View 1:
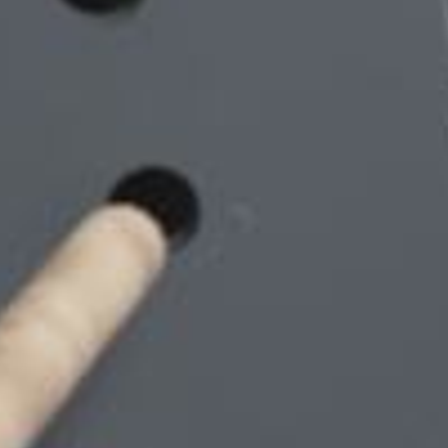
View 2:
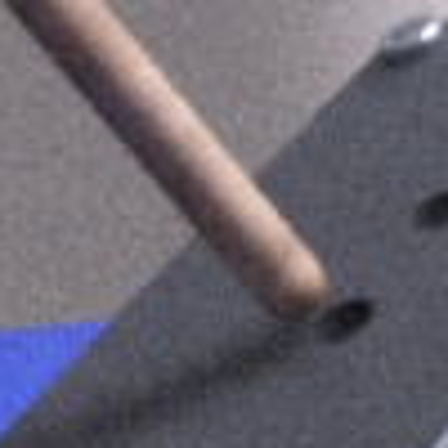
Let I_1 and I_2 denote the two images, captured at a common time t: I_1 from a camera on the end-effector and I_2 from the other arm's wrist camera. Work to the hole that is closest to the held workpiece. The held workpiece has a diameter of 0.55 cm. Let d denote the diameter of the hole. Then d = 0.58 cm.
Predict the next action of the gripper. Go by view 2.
Tilt the held workpiece's back end 11° to the right and 15° nearer to the camera, pivoting on its tip. Shift the held workpiece 2 mm to the right and 1 mm nearer to the camera. Then guide it straight in.
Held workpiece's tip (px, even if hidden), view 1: [130, 236]
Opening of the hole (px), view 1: [152, 213]
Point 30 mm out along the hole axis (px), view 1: [183, 371]
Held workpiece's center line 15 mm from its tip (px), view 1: [56, 327]
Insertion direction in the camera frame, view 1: [0.00, -0.39, 0.92]
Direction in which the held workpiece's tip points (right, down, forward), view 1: [0.30, -0.44, 0.85]
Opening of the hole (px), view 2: [340, 321]
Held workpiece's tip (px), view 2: [312, 313]
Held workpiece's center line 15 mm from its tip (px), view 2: [186, 162]
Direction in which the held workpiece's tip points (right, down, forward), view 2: [0.63, 0.72, 0.30]
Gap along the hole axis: 1 mm
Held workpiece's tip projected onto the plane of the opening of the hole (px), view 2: [320, 327]
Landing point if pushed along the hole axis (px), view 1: [129, 230]
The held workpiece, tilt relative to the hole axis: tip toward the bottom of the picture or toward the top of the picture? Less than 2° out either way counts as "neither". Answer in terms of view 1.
Up
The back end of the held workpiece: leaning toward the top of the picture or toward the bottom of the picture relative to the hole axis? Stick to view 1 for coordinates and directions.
Down
